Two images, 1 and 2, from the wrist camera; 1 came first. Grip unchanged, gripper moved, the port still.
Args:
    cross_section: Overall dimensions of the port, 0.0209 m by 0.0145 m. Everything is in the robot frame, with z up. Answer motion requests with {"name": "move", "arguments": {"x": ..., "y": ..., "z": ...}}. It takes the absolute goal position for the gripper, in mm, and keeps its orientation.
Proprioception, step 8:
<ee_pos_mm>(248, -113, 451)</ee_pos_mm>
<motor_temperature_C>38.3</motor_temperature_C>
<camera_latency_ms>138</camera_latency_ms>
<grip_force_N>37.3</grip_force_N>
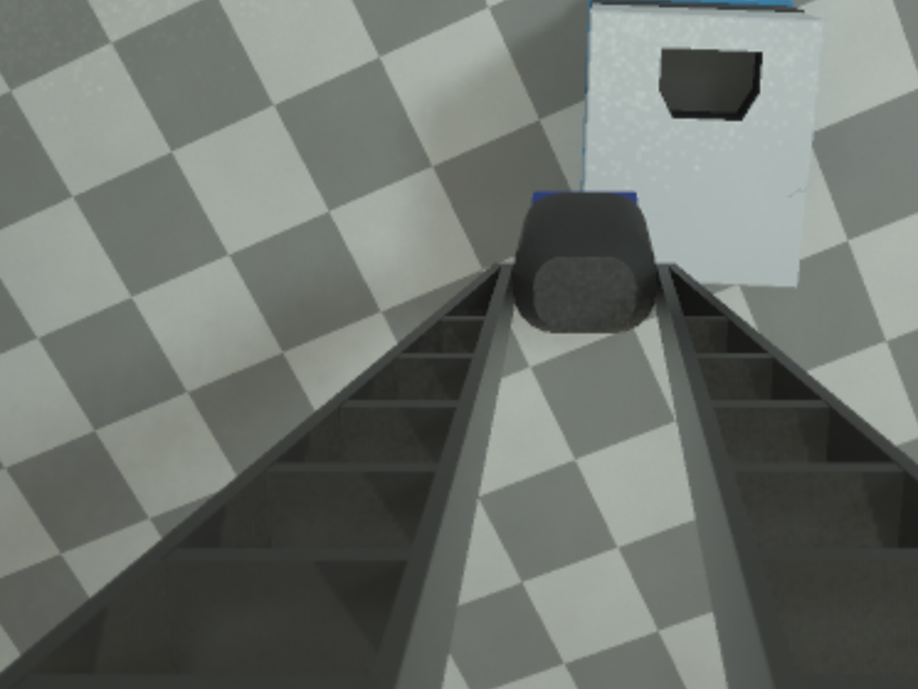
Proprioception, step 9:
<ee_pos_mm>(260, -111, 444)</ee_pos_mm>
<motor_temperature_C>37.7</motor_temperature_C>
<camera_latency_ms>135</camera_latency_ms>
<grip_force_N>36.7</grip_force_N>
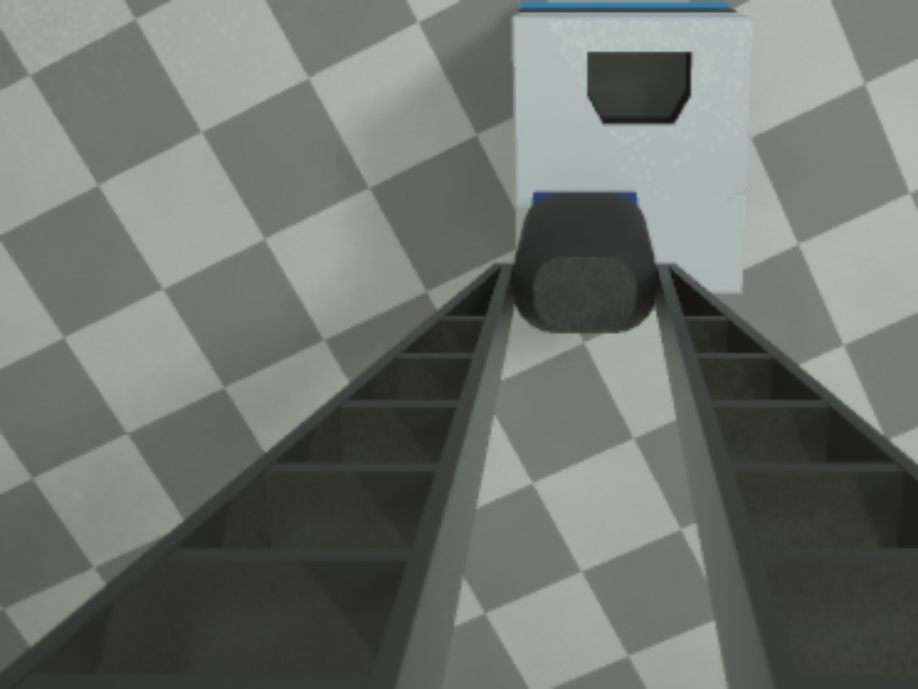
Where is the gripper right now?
(260, -111, 444)

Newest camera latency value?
135 ms

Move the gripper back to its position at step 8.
{"name": "move", "arguments": {"x": 248, "y": -113, "z": 451}}
